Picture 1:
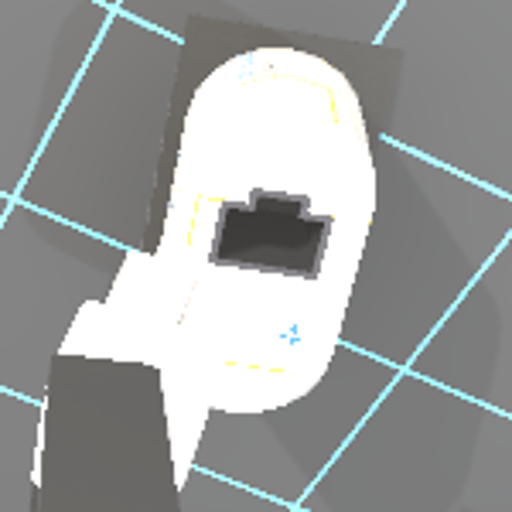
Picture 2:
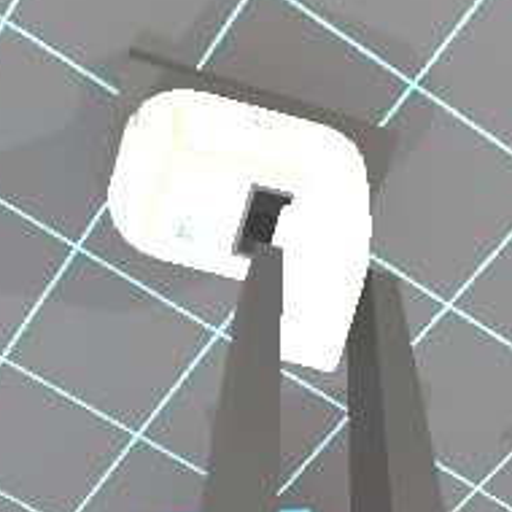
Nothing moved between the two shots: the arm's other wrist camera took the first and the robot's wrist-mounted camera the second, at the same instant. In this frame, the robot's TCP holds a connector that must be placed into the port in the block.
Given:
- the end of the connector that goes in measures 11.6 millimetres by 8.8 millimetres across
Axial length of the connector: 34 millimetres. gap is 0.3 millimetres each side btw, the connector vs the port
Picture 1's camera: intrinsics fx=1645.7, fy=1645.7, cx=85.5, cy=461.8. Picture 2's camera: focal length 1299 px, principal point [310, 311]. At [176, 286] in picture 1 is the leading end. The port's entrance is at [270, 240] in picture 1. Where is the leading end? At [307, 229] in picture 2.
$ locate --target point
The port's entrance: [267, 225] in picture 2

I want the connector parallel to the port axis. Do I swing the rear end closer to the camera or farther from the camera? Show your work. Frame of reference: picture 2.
Leading end at [307, 229]
30 mm back along its center line: [310, 303]
If it were straight, that would be at [307, 347]
The difference has a component of 40.7 px closer to the camera
At about 6.55 px/mm, that's 40.7 / 6.55 = 6.2 mm
Its rear end leans asin(6.2 / 30) = 12° that way, so its leading end points farther from the camera
So: farther
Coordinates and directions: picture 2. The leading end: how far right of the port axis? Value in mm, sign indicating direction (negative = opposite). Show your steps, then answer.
Leading end at [307, 229], port at [267, 225]
Gap along the axis ≈ 20.4 mm
Pushed straight in, it lands at [307, 166]
Its miss has a component of 38.6 px right
Scale that way ≈ 6.17 px/mm
Offset = 38.6 / 6.17 = 6.3 mm
So: 6.3
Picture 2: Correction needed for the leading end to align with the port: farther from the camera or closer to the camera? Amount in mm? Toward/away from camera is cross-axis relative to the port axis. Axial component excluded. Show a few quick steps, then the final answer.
Picture 2: leading end at [307, 229], port at [267, 225]
Picture 1: leading end at [176, 286], port at [270, 240]
Let g be the gap along the axis, d the offset away from picture 2's camera, and s the offset to the right in picture 2
s ≈ 6.3 mm
In picture 2 it looks 0.3 mm out along the axis: 0.5 g + 0.87 d - 0.03 s = 0.3
In picture 1 it looks -10.9 mm across the axis (right is positive): 1.0 d + 0.03 s = -10.9
Solving: g = 20.3 mm, d = -11.1 mm
So: farther, 11.1 mm
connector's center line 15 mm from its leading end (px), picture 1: [146, 358]
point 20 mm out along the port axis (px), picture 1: [277, 325]
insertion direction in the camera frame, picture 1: [0.05, -0.59, 0.80]
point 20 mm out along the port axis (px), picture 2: [263, 291]
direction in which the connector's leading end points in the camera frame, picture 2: [-0.01, -0.37, 0.93]
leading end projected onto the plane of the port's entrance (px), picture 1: [176, 202]
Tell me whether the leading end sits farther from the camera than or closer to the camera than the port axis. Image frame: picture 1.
closer
